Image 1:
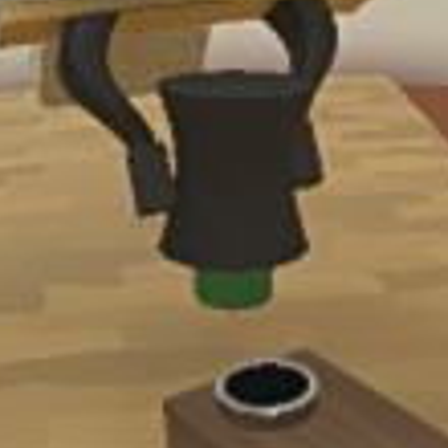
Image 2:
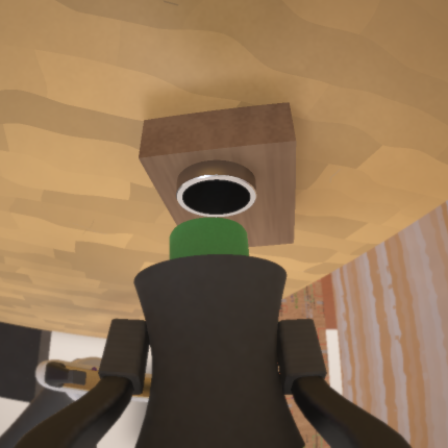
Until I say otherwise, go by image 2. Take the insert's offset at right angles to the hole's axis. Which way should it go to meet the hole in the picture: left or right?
Right

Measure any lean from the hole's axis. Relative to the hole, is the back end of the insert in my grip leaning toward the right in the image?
Yes

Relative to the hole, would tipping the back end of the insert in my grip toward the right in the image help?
No

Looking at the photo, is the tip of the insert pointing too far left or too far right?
It's pointing too far left.

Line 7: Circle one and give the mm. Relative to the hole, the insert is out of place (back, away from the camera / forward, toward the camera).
Forward, toward the camera, 16.9 mm

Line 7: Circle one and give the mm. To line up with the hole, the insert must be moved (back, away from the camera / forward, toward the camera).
Back, away from the camera, 16.9 mm
